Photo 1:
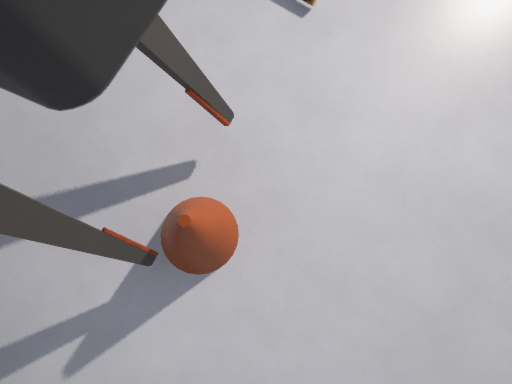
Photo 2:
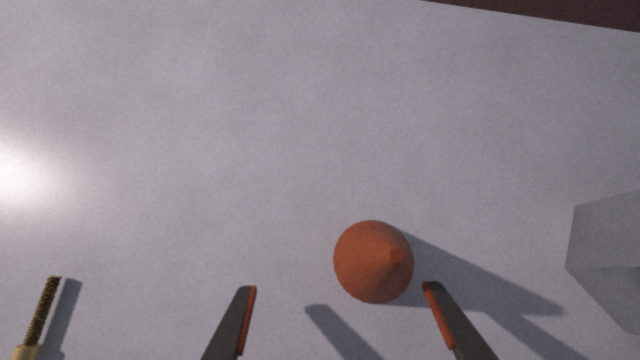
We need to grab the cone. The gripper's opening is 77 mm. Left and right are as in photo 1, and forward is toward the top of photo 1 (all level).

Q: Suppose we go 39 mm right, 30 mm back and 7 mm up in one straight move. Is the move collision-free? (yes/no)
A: yes
